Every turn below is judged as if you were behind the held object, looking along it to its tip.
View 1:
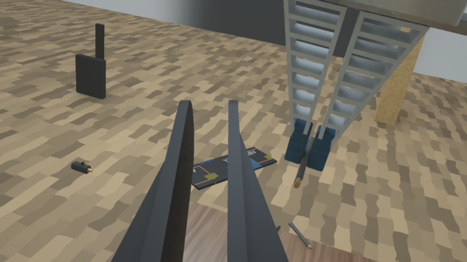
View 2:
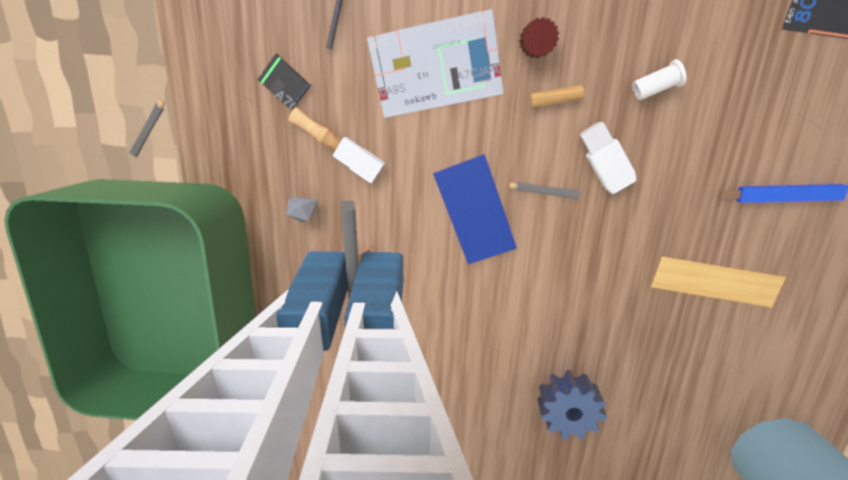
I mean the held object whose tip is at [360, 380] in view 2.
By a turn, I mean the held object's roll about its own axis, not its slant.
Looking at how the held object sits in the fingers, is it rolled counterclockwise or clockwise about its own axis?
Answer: counterclockwise
